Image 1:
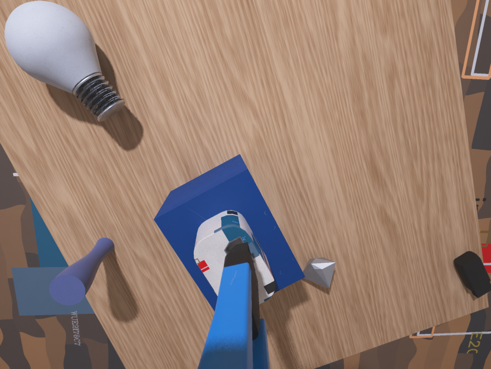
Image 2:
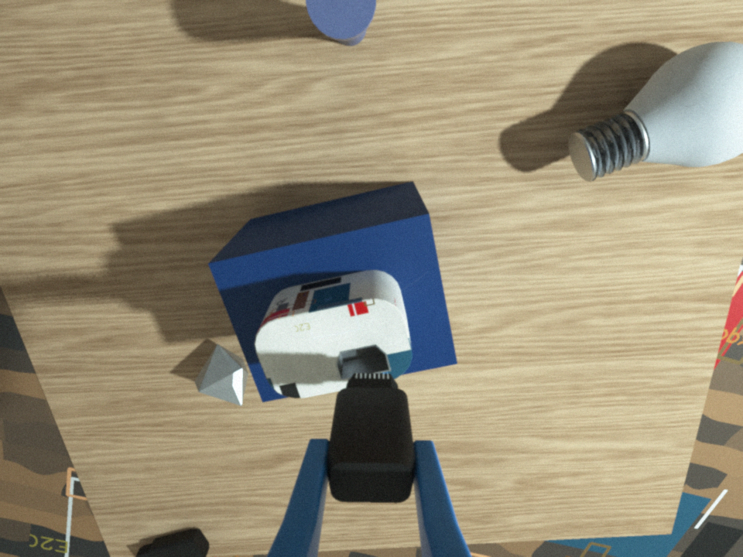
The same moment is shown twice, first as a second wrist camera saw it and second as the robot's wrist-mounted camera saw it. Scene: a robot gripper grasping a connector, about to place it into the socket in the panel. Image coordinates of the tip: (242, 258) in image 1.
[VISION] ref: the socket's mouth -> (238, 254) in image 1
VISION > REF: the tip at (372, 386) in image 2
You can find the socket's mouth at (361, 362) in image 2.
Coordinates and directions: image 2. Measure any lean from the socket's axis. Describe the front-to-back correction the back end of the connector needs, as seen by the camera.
Leaning away from the camera

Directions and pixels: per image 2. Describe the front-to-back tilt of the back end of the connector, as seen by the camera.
Leaning toward the camera

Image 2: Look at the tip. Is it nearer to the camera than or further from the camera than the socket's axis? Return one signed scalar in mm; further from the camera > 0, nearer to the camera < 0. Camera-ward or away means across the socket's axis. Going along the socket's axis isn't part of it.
2.0

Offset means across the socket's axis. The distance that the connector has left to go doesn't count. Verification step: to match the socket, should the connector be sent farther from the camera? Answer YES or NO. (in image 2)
NO

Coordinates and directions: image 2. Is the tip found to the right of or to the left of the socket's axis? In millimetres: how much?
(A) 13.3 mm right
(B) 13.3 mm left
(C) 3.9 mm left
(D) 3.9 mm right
D

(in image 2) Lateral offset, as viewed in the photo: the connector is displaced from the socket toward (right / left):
Right

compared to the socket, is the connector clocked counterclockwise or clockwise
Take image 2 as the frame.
clockwise
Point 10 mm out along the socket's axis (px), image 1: (239, 262)
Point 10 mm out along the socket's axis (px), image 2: (361, 377)
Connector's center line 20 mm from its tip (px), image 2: (371, 418)
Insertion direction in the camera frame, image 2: [0.00, -0.38, 0.93]
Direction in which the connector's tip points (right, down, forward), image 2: [0.01, -0.28, 0.96]
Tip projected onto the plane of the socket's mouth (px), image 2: (371, 366)
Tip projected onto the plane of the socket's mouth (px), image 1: (240, 247)
